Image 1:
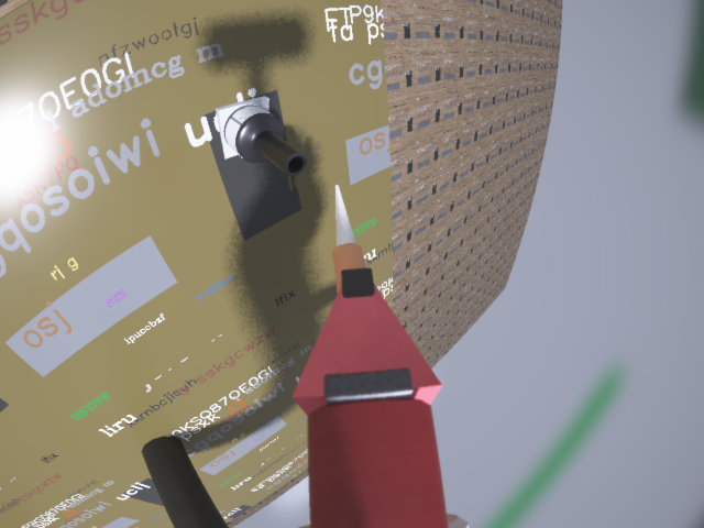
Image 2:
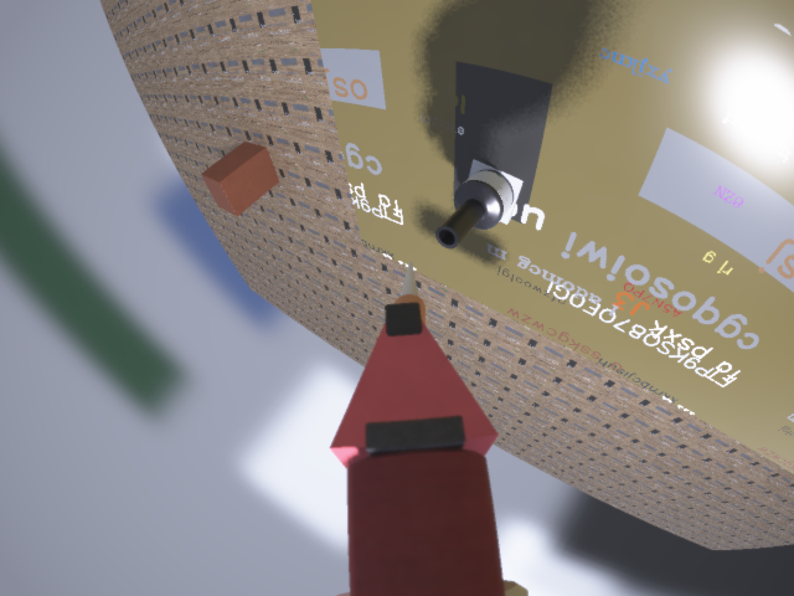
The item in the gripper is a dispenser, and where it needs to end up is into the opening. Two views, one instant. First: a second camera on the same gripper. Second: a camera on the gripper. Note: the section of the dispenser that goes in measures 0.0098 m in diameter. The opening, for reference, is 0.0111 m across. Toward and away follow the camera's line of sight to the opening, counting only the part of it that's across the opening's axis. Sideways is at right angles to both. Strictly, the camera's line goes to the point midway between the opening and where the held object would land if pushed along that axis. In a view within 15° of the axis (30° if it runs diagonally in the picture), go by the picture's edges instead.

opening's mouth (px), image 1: (295, 164)
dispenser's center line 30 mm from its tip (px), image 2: (409, 294)
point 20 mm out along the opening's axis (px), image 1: (315, 179)
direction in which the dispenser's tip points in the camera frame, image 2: [0.03, -0.58, 0.82]
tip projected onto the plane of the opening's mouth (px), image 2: (439, 234)
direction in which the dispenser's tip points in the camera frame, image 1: [-0.15, -0.89, 0.43]
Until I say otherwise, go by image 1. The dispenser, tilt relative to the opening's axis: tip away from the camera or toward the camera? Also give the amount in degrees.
away, 10°
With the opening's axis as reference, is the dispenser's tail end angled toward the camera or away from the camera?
toward
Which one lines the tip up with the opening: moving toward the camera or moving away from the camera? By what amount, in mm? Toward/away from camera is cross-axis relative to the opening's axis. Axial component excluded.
toward, 3 mm
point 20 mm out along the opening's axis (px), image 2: (430, 254)
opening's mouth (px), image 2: (446, 237)
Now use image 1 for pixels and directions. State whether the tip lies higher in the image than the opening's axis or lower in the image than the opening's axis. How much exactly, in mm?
higher, 4 mm
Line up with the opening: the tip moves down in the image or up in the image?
down
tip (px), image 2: (410, 263)
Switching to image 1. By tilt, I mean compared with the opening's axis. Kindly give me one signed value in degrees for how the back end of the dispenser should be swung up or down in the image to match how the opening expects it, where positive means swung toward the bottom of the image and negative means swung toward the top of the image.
-32°
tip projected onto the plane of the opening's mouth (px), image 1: (302, 161)
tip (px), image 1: (336, 186)
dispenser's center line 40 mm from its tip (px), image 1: (347, 250)
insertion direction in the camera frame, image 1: [-0.65, -0.61, 0.45]
